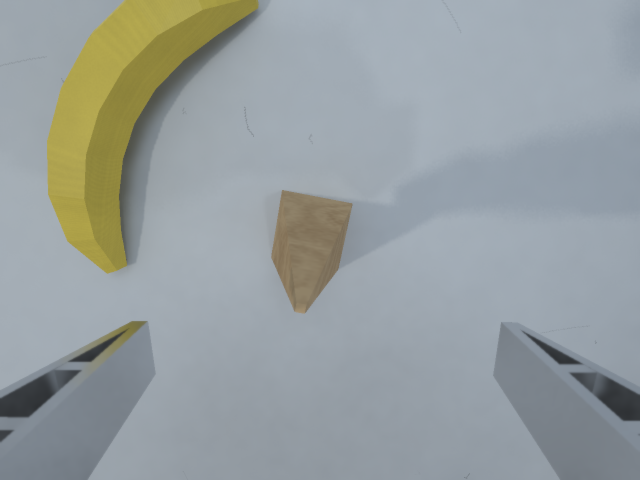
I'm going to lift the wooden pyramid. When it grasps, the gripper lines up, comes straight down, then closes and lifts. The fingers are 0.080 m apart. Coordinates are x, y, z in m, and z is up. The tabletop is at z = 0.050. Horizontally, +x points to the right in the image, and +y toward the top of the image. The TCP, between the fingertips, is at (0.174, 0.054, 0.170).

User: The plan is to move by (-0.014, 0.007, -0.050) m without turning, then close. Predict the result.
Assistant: It's held firmly, and lifts cleanly.
